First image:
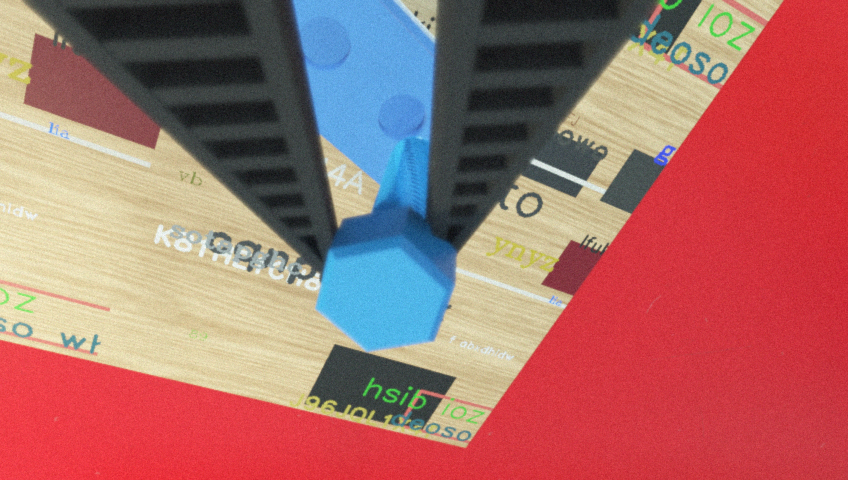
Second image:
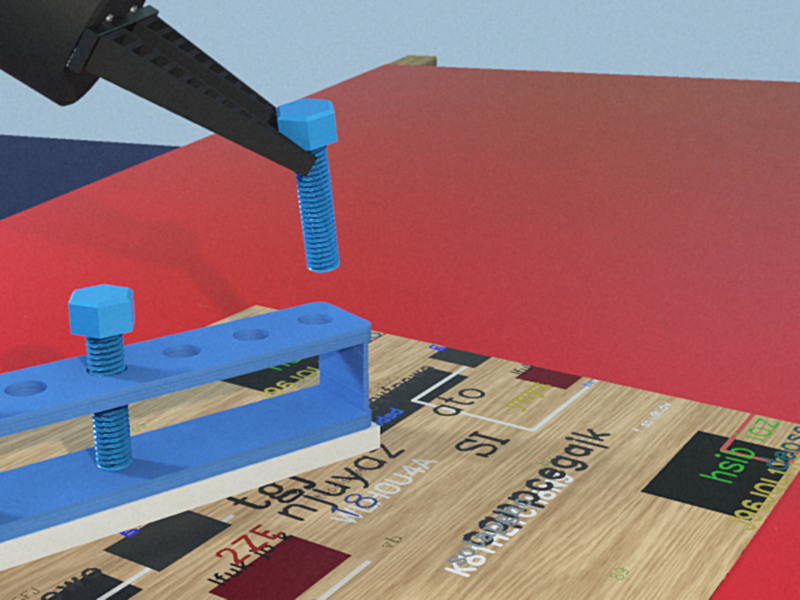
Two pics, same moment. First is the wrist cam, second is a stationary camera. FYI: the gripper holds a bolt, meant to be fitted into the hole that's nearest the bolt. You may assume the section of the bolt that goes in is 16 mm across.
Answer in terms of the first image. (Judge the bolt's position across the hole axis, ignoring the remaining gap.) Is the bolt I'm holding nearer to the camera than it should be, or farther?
It's farther than it should be.
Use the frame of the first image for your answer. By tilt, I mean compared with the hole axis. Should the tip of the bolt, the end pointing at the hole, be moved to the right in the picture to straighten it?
No
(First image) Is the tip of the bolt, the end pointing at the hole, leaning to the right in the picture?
Yes
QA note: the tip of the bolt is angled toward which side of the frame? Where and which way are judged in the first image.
Right
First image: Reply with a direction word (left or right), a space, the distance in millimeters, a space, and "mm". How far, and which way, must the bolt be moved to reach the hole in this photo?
left 0.8 mm
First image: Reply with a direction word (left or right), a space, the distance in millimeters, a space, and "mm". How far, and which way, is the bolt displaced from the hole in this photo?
right 0.8 mm
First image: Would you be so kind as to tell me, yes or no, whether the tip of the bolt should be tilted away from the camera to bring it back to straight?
No
